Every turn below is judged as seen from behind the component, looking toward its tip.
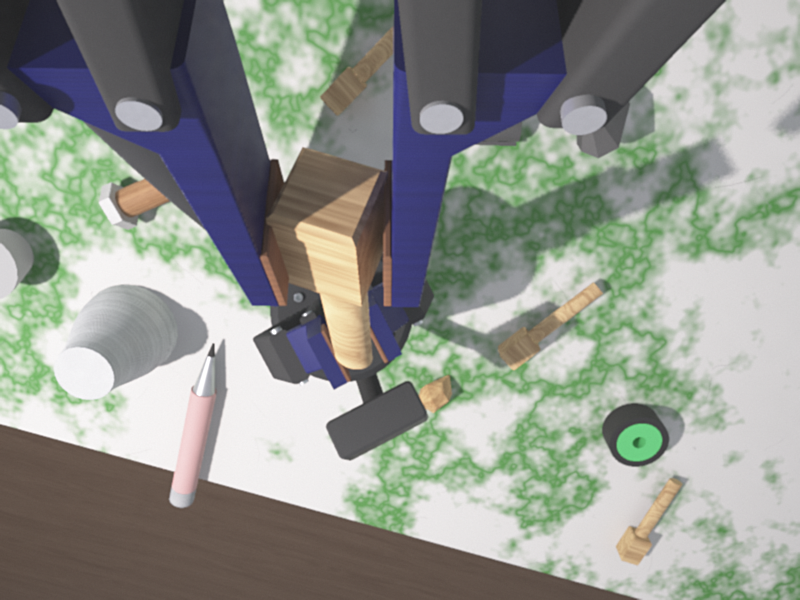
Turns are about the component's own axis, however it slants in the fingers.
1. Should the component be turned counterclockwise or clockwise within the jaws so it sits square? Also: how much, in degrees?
counterclockwise, 18.9°
